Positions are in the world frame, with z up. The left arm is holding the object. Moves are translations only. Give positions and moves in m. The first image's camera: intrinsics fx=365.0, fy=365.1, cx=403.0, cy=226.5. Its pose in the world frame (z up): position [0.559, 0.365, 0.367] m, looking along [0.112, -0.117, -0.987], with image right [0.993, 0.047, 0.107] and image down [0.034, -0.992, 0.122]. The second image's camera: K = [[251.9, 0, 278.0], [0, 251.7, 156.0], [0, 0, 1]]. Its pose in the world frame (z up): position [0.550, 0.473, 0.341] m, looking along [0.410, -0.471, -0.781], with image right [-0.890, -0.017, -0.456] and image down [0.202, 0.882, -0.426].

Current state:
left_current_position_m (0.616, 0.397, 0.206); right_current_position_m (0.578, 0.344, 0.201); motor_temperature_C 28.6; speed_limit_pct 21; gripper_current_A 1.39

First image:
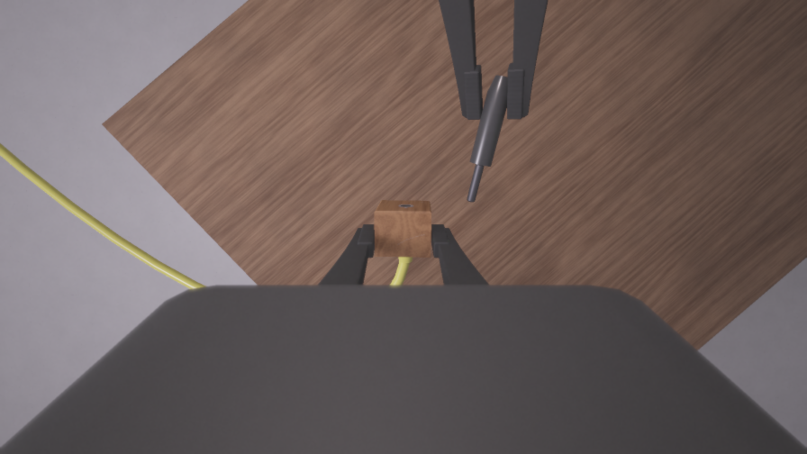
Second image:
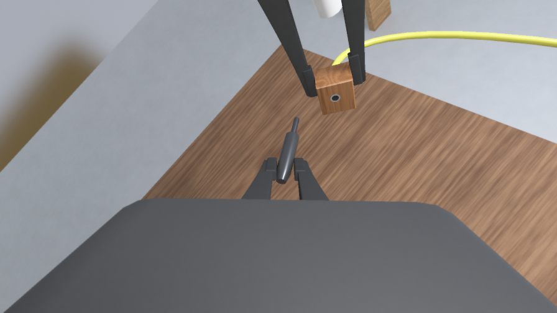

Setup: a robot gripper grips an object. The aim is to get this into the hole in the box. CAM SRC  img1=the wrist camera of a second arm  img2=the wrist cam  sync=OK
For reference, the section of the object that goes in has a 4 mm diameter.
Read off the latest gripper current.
1.39 A

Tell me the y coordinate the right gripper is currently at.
0.344 m
